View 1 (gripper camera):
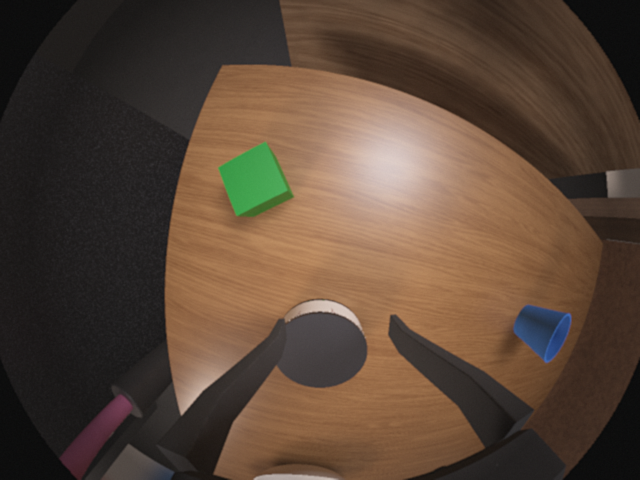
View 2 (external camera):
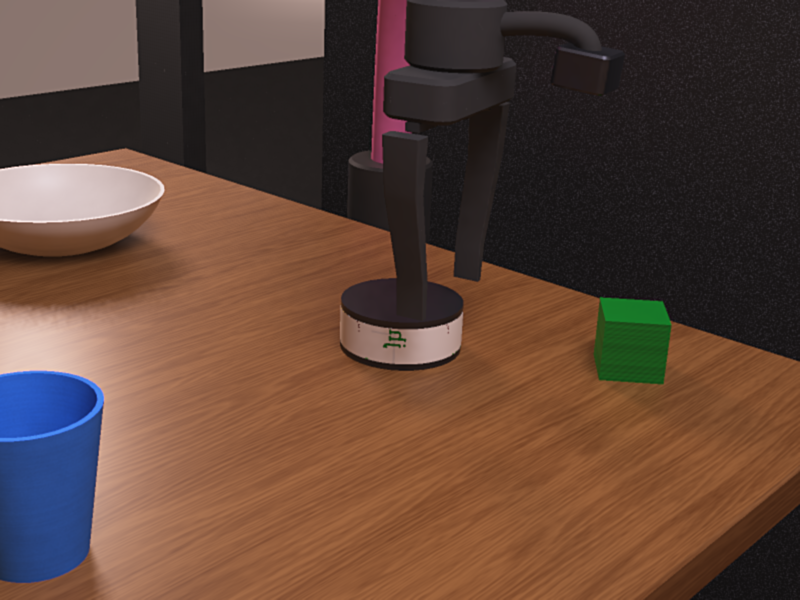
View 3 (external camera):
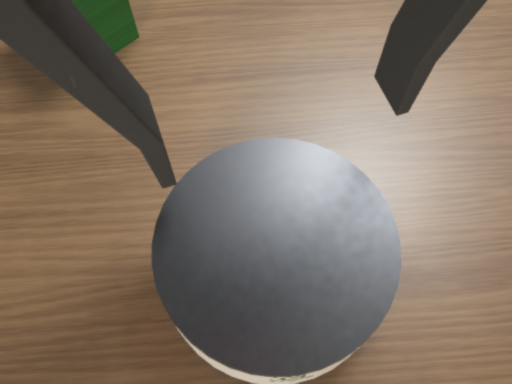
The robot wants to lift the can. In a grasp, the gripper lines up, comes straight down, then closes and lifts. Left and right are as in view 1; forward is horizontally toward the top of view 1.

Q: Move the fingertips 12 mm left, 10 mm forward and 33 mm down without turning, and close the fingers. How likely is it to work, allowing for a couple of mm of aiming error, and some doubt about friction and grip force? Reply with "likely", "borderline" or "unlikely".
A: unlikely

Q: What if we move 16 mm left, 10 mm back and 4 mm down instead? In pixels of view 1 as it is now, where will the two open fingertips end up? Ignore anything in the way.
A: (267, 336) and (367, 335)

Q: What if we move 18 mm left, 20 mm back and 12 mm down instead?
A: (268, 341) and (362, 340)

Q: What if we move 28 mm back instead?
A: (288, 357) and (384, 353)

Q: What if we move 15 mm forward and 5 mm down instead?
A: (285, 308) and (388, 305)
